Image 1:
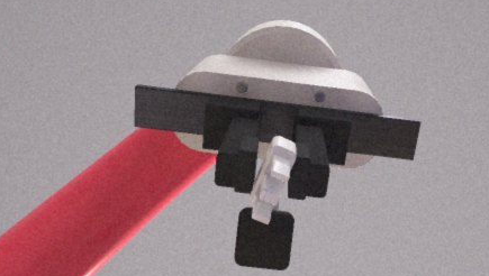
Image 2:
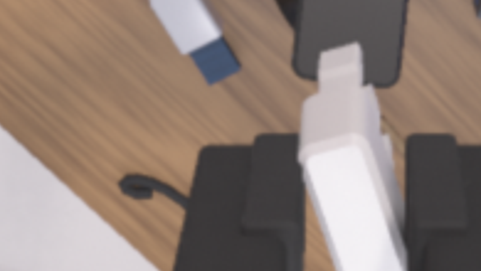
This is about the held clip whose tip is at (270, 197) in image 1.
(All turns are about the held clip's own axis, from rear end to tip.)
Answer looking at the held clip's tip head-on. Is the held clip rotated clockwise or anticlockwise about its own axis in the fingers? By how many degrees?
clockwise, 16.9°
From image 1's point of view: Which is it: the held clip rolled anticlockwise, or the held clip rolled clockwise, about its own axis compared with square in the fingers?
clockwise
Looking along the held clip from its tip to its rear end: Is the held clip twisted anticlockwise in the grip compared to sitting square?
no
